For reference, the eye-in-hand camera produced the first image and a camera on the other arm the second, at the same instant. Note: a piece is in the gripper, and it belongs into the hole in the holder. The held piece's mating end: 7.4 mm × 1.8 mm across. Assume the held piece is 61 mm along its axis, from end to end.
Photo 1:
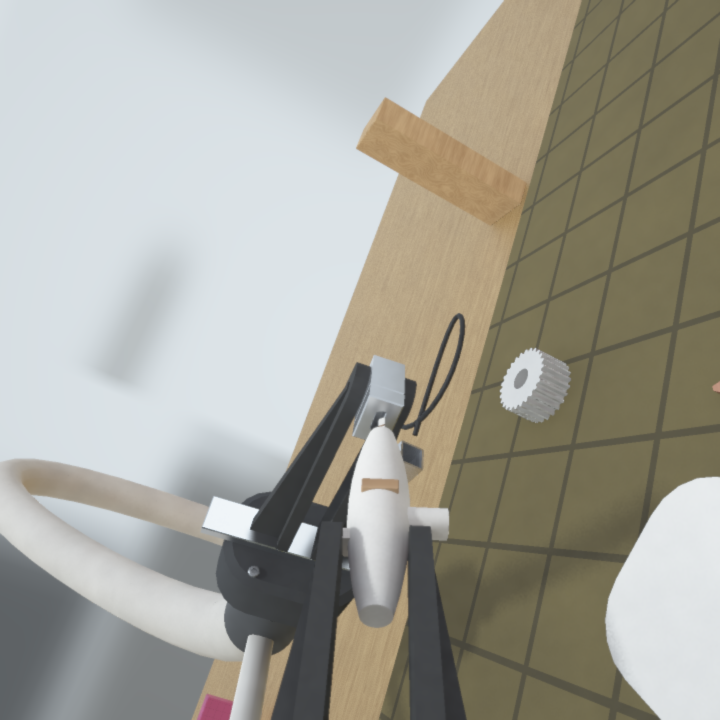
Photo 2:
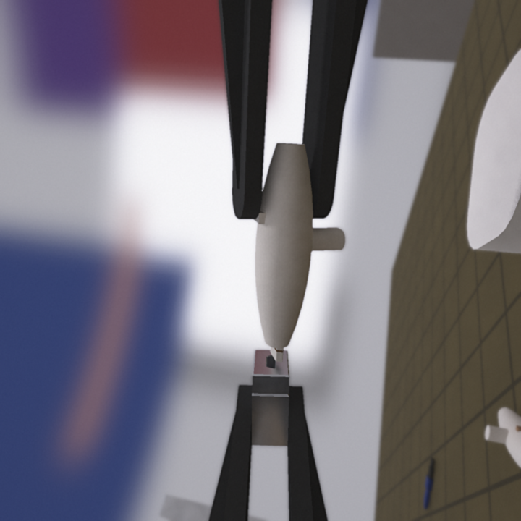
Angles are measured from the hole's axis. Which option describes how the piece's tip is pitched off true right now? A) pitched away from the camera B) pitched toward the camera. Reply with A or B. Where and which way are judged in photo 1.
B
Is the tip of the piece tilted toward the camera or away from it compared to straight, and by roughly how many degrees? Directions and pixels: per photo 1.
Toward the camera, 3°
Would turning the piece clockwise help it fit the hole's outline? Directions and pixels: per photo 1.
Yes.
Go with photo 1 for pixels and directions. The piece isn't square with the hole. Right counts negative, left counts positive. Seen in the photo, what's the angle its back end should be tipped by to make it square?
2°
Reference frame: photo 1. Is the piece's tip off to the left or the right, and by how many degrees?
The left, 2°
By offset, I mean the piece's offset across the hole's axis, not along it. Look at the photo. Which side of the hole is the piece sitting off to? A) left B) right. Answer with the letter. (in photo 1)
B
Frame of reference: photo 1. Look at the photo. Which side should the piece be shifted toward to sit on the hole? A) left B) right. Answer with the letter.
A
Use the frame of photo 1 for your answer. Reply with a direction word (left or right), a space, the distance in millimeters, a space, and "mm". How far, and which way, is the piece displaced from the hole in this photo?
right 1 mm
